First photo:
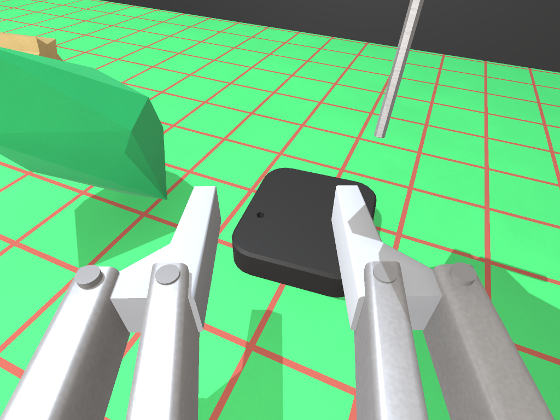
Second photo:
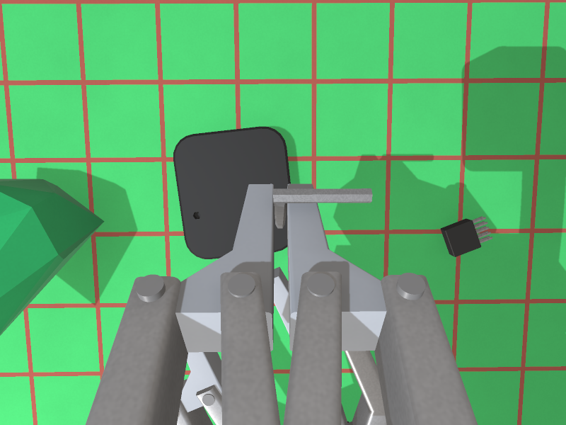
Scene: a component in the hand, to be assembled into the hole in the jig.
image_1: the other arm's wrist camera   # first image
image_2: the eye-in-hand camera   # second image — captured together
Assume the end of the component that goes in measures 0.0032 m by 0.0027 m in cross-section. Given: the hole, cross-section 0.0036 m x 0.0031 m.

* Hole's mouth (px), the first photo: x=260, y=215
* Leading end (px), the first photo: x=379, y=136
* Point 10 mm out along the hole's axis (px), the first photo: x=260, y=195
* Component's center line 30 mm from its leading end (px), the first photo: x=411, y=20
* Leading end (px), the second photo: x=280, y=224
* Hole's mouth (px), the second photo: x=196, y=215
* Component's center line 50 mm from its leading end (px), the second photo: x=280, y=199
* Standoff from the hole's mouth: 43.8 mm
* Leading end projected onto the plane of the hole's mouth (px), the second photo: x=280, y=209
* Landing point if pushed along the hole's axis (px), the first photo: x=353, y=240

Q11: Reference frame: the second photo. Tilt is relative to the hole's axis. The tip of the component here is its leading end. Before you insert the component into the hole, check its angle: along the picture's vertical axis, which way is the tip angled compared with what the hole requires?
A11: Down

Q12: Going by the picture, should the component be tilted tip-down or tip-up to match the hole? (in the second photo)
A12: tip-up

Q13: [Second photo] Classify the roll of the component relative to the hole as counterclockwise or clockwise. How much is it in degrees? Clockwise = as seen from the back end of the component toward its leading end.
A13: Unclear from this view: somewhere between 31 degrees clockwise and 3 degrees counterclockwise. I'd look again from closer, or from another side.

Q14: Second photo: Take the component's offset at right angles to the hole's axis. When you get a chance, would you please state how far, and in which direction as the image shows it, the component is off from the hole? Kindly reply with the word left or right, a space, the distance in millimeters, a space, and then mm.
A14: right 37.2 mm

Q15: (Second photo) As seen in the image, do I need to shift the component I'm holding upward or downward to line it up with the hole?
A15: downward

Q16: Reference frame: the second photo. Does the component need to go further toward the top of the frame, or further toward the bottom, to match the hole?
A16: Further toward the bottom
